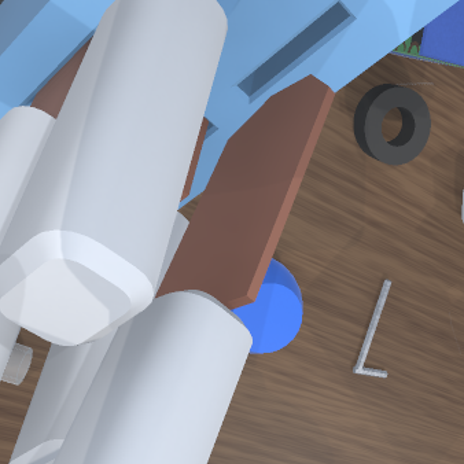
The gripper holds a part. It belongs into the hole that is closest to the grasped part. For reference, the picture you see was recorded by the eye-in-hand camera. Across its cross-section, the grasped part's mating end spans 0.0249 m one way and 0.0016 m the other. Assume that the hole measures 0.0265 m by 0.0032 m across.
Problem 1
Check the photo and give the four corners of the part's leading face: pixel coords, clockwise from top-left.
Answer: (271, 95), (310, 73), (313, 77), (274, 99)
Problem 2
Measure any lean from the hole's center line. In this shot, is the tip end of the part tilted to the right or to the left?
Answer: It's tilted to the right.
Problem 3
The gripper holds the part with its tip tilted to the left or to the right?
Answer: The tip is tilted to the right.
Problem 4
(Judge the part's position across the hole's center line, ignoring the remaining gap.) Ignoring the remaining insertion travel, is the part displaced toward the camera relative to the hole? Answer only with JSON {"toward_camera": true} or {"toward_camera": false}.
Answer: {"toward_camera": true}
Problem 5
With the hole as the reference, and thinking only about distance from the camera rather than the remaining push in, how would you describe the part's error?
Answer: Closer to the camera than the target
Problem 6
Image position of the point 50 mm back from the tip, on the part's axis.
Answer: (193, 317)
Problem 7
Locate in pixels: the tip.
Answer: (292, 86)
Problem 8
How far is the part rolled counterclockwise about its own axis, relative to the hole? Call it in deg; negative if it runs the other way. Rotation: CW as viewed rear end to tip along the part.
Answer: -3
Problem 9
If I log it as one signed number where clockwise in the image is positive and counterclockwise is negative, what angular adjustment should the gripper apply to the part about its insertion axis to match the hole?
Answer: -3°
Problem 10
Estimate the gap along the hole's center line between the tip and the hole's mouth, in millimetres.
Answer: 11.6 mm
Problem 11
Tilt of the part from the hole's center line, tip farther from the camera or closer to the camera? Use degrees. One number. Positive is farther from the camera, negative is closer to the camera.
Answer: -8
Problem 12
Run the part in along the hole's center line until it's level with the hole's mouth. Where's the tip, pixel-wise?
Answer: (299, 48)
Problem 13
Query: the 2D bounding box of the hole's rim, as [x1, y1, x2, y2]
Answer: [236, 3, 350, 99]
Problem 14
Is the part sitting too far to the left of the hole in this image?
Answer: No
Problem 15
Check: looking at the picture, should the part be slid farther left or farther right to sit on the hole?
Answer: Farther left
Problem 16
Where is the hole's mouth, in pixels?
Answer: (290, 54)
